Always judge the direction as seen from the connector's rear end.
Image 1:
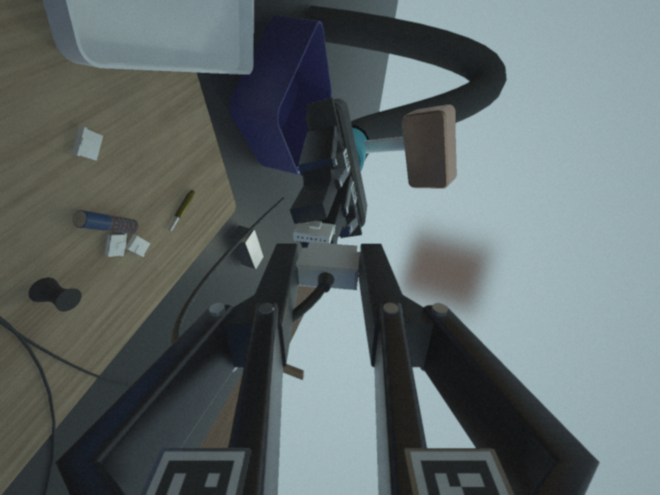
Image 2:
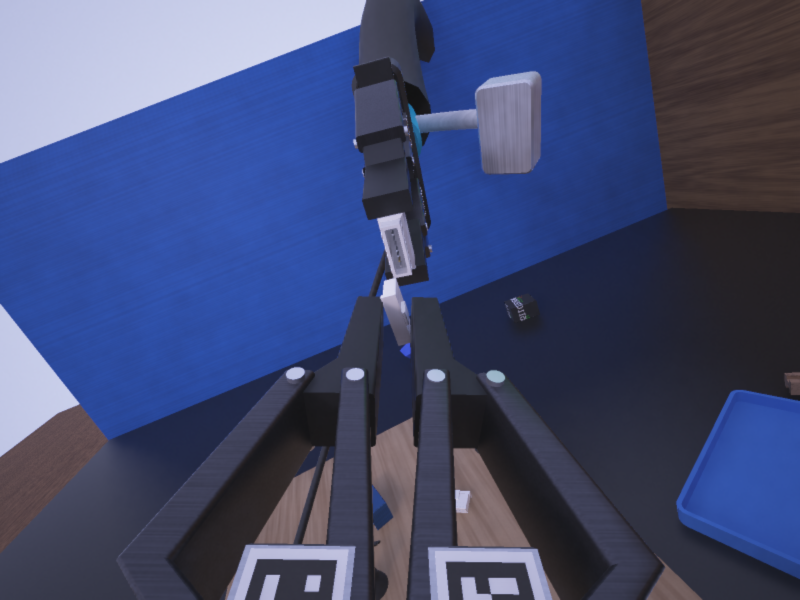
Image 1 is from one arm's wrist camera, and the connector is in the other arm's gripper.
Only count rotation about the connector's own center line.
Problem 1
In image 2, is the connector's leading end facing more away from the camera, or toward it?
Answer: away

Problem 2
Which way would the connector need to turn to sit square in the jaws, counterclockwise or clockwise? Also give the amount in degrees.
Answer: 18° clockwise

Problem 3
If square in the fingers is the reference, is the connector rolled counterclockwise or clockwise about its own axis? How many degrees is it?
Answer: 18° counterclockwise
